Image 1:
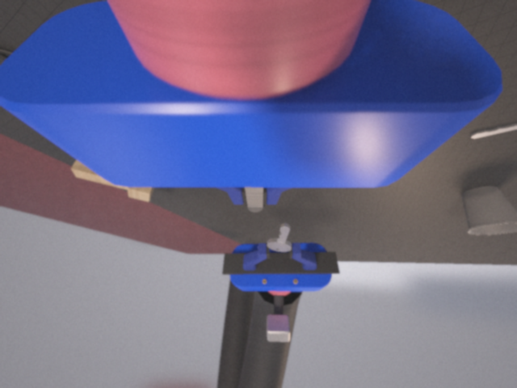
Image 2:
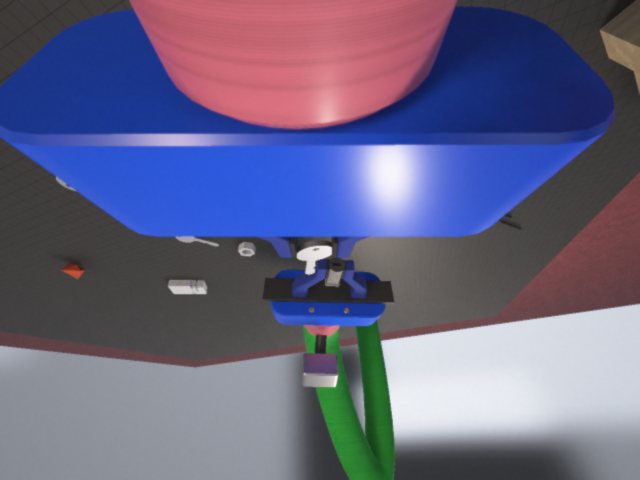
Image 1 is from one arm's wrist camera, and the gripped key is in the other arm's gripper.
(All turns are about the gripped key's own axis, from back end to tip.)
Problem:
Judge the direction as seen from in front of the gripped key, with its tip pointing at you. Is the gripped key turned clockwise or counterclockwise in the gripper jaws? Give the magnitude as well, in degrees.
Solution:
Clockwise, 10°
